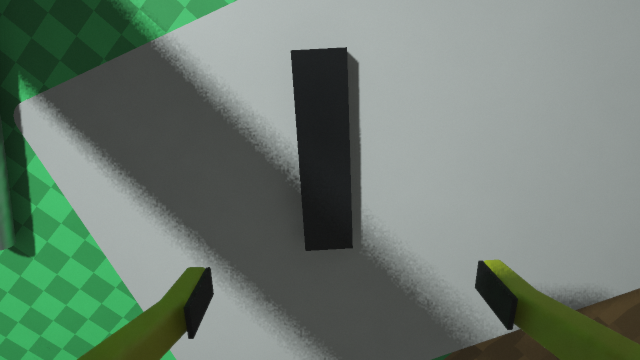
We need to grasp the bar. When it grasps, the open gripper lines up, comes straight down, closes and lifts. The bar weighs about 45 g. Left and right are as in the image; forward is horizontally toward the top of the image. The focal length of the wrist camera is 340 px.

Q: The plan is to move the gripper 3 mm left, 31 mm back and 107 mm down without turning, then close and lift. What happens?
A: It's held firmly, and lifts cleanly.

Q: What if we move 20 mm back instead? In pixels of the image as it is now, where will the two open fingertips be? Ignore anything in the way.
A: (217, 328) and (468, 321)

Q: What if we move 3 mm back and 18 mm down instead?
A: (225, 261) and (454, 256)
